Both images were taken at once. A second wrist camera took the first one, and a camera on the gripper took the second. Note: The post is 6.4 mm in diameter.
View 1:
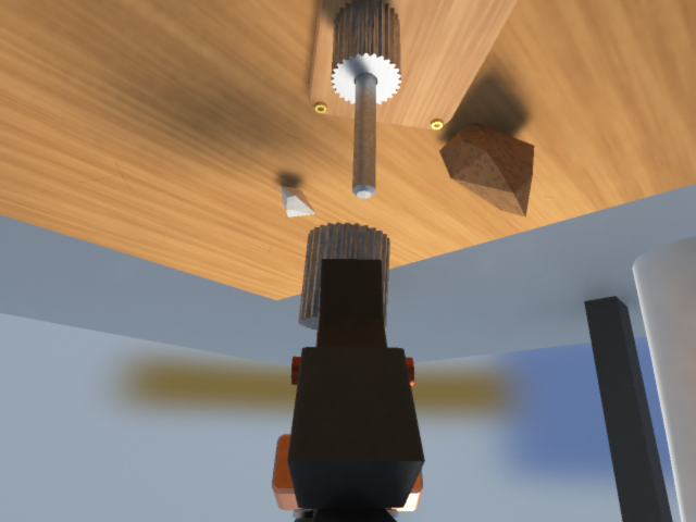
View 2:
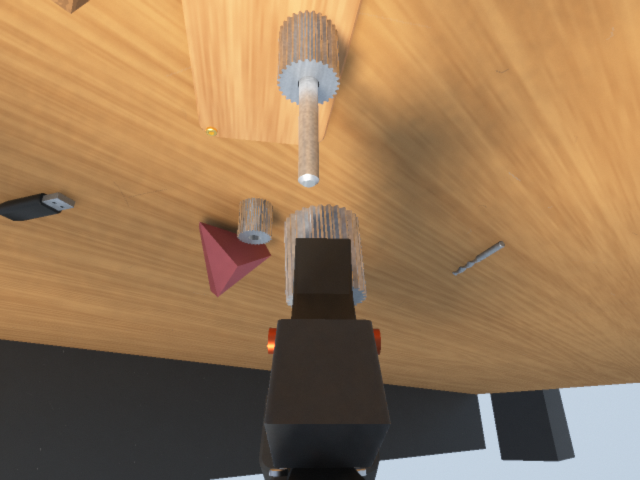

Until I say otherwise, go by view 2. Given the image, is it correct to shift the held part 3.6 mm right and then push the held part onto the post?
No. That move goes the wrong way. Tilt the held part's rear end 3 degrees left and 3 degrees farther from the camera, pivoting on its leading end. Shift the held part 3.6 mm left. Then guide it straight on.
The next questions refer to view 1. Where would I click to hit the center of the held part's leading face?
(349, 239)
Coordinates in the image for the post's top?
(363, 194)
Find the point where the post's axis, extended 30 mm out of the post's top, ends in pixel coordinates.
(362, 301)
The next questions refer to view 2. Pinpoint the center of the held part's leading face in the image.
(321, 224)
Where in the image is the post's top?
(308, 183)
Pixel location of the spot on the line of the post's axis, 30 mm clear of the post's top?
(308, 278)
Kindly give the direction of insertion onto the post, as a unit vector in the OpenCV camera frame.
[-0.02, -0.91, 0.41]
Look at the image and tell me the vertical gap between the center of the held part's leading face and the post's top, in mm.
13.5
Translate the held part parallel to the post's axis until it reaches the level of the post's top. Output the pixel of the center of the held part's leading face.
(320, 183)
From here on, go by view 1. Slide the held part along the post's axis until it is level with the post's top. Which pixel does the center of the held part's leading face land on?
(350, 194)
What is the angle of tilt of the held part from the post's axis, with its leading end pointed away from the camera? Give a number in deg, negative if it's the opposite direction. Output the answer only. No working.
-3
